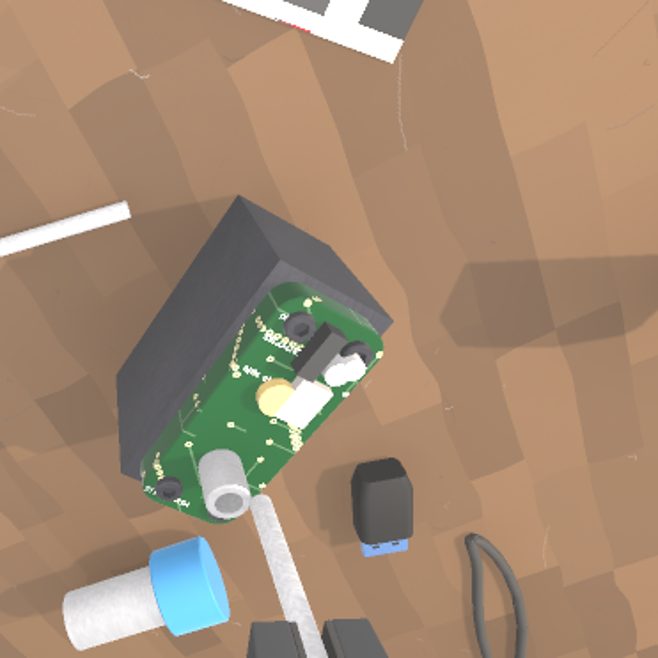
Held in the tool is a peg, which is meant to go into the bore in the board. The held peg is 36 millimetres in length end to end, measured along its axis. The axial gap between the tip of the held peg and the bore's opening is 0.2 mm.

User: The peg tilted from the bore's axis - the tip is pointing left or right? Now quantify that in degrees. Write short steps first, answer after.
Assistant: Tip at (260, 502)
30 mm back along its center line: (310, 649)
If it were straight, that would be at (306, 653)
The difference has a component of 4.2 px right
At about 6.68 px/mm, that's 4.2 / 6.68 = 0.6 mm
Its rear end leans asin(0.6 / 30) = 1° that way, so its tip points left
Answer: 1 deg left

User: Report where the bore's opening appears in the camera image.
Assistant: (229, 503)

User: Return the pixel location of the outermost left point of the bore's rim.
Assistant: (215, 506)

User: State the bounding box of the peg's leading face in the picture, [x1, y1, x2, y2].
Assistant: [249, 494, 270, 510]

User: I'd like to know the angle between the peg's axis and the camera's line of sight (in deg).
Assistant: 47

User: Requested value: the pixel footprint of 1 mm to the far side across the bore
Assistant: 3.7

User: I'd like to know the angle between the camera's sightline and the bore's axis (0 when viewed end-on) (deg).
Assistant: 48

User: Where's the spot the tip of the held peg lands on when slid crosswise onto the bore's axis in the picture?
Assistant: (229, 504)

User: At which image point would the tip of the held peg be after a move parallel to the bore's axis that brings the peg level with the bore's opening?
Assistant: (259, 501)

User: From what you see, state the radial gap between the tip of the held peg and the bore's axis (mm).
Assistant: 6.0
